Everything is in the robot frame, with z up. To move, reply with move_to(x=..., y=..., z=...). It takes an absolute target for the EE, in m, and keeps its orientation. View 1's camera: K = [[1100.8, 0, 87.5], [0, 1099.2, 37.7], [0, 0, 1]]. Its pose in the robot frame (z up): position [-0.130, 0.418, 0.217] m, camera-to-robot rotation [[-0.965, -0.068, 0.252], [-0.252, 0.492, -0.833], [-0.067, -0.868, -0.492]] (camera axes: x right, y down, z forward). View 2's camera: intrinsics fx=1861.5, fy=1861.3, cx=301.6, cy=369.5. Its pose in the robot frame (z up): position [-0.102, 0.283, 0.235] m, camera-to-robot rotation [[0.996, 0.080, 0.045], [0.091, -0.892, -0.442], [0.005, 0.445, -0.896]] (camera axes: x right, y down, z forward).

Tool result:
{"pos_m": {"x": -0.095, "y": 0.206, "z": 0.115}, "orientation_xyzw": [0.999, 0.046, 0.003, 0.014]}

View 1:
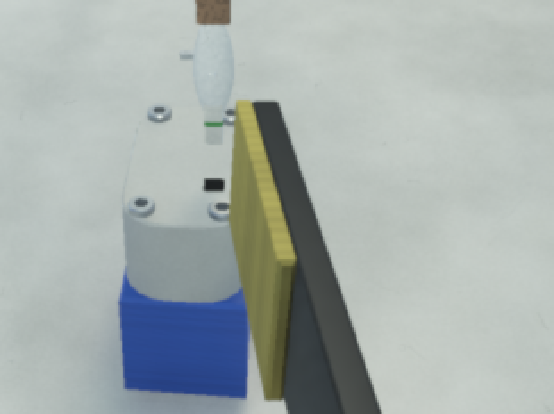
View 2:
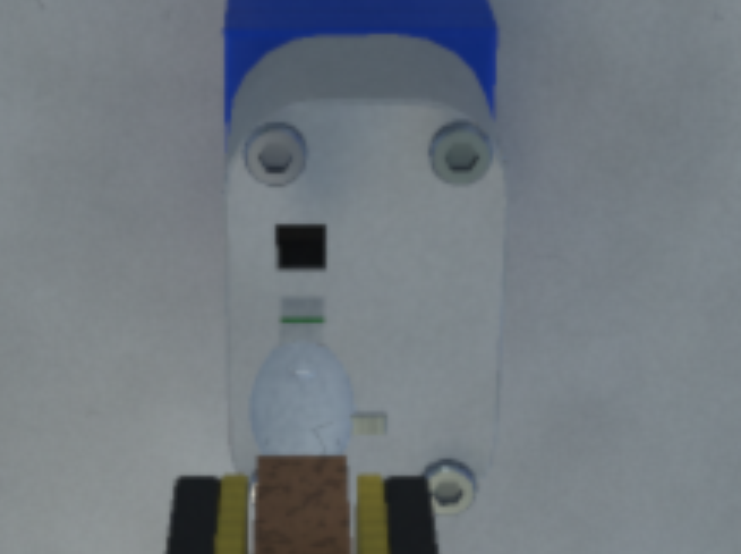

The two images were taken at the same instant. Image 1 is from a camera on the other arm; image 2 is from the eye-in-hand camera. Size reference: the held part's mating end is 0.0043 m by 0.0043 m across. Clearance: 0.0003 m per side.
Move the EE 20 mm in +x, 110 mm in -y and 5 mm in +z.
move_to(x=-0.075, y=0.096, z=0.120)

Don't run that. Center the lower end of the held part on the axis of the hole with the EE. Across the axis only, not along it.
move_to(x=-0.095, y=0.209, z=0.115)
